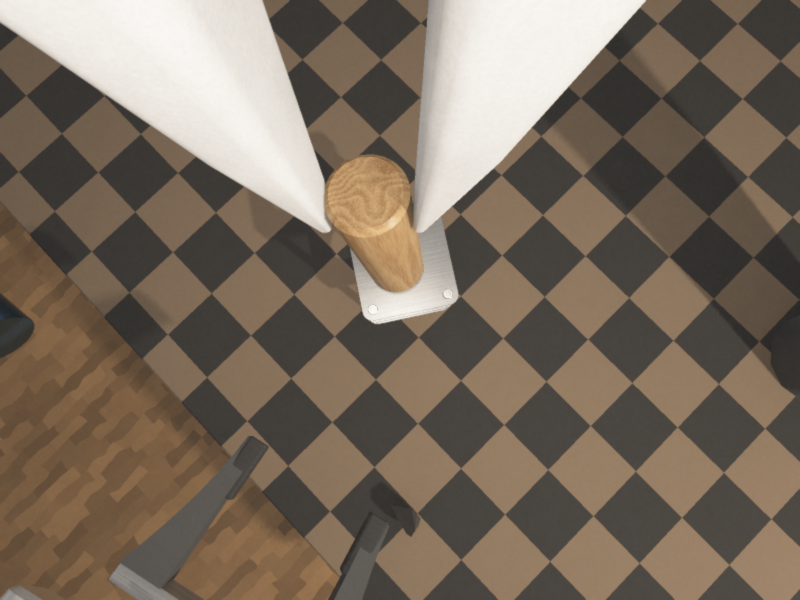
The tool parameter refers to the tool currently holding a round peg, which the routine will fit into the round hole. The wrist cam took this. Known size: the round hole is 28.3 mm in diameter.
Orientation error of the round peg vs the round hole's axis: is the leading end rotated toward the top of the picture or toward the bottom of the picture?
Down
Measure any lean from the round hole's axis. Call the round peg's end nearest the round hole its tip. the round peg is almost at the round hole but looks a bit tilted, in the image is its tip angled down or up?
its tip is angled down.
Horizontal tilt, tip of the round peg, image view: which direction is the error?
Right
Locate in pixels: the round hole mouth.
[396, 267]
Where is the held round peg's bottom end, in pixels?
[396, 267]
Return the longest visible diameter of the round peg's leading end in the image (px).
46
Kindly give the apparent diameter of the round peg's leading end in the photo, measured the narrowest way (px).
44
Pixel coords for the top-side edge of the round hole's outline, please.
[396, 241]
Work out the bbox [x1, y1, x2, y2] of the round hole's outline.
[370, 241, 423, 294]
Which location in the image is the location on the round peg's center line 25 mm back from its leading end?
[390, 253]
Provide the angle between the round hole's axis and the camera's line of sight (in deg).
10
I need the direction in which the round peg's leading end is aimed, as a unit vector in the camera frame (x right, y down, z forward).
[0.11, 0.17, 0.98]
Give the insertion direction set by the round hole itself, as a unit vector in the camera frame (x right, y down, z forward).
[0.01, 0.09, 1.00]
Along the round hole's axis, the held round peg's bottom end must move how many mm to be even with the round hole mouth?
Can't tell exactly when looking along the axis: probably 0 to 12 mm. A look from the side would settle it.
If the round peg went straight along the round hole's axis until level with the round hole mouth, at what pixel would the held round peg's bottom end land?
[396, 267]
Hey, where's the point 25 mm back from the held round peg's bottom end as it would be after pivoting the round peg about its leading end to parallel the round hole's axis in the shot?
[395, 257]
